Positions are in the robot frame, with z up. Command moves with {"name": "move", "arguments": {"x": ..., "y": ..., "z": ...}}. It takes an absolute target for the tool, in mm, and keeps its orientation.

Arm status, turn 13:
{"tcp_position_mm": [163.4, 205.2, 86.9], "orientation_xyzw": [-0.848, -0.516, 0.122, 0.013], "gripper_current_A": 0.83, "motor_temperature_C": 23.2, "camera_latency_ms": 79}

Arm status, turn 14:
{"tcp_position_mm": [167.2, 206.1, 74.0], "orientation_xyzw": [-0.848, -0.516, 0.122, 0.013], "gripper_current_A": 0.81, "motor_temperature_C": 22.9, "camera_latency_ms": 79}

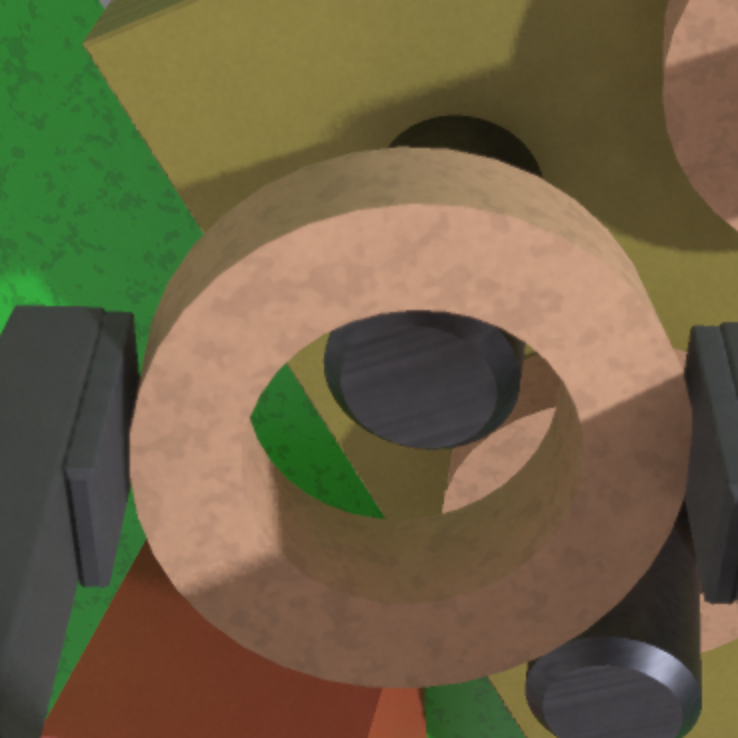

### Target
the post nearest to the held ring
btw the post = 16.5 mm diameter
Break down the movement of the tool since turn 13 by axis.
[3.8, 0.9, -12.9]
